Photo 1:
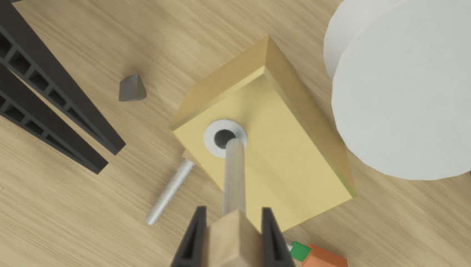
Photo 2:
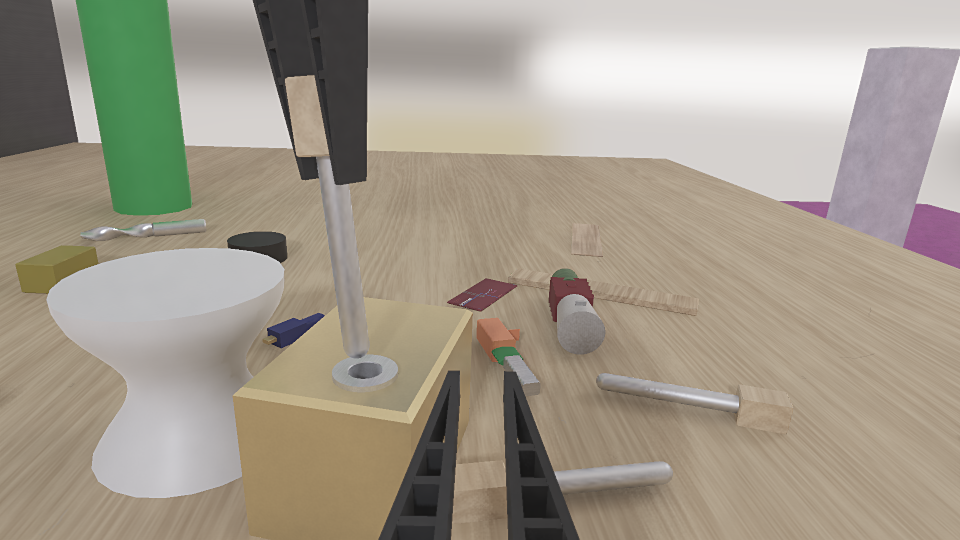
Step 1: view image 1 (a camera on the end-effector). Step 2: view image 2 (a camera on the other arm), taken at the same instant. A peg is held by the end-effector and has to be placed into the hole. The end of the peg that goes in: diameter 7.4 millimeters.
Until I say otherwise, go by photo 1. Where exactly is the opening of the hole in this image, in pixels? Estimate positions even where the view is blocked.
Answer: (225, 139)

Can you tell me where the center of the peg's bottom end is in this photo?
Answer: (235, 143)

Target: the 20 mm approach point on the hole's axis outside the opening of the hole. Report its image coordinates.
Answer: (218, 164)

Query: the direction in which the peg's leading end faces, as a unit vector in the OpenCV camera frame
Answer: [0.01, -0.41, 0.91]

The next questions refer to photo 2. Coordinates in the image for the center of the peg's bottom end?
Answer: (358, 357)

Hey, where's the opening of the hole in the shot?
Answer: (365, 369)

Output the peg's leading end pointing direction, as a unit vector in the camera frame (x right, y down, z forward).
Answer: [0.06, 0.95, 0.29]

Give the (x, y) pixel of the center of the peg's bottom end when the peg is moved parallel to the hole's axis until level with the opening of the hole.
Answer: (358, 363)

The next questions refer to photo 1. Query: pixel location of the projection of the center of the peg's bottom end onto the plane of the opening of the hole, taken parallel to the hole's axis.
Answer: (235, 141)

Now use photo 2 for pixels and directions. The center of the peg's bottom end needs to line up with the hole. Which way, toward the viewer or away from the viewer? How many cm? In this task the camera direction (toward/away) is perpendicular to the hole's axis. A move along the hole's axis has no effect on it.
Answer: Toward, 0.40 cm

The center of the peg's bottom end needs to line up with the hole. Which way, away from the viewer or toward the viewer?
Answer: Toward

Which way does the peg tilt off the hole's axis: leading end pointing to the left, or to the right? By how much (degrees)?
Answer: Right, 5 deg

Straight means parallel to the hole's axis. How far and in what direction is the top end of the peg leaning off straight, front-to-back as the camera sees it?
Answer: 4° away from the camera

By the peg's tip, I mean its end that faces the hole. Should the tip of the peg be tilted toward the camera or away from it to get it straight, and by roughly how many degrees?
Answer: Away from the camera, 4°

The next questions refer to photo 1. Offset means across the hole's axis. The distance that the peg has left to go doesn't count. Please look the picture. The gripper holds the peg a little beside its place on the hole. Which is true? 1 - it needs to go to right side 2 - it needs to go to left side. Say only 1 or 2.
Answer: 2

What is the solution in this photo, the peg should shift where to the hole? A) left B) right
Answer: A
